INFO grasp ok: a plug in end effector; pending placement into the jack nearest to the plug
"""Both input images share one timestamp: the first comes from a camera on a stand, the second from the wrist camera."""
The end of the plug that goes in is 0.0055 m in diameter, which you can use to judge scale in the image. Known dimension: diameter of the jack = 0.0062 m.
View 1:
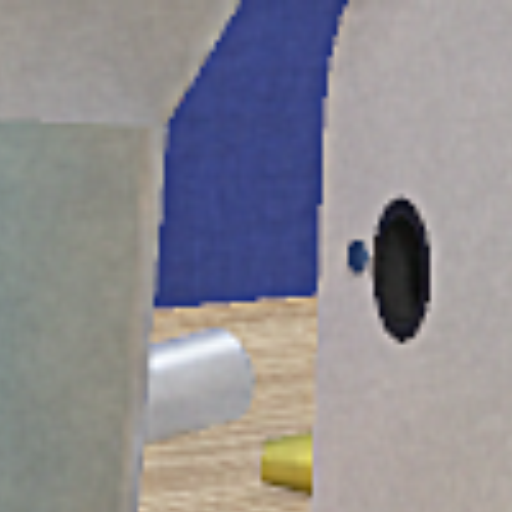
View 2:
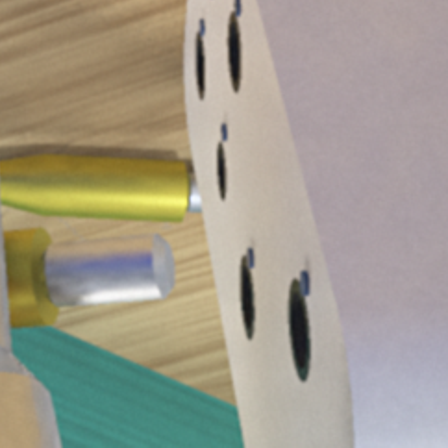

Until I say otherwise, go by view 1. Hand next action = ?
Swing the plug's tail end 11.3° toward the top of the picture and 15.2° to the far side, pivoting on its leading end. Move the plug 5.7 mm toward the top of the picture and 2.3 mm to the near side. Then guide it straight in.
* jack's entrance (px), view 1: [401, 270]
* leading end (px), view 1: [234, 371]
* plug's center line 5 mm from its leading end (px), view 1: [167, 390]
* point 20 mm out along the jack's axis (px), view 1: [82, 273]
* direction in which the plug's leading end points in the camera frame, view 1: [0.74, -0.34, 0.58]
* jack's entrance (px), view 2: [299, 329]
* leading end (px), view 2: [169, 264]
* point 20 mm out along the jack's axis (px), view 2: [54, 335]
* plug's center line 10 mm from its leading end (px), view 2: [56, 275]
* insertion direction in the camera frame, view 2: [1.00, -0.03, -0.05]
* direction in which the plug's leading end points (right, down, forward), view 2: [0.93, -0.15, -0.35]
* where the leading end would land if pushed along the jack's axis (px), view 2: [287, 261]
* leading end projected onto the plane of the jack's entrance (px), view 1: [387, 368]
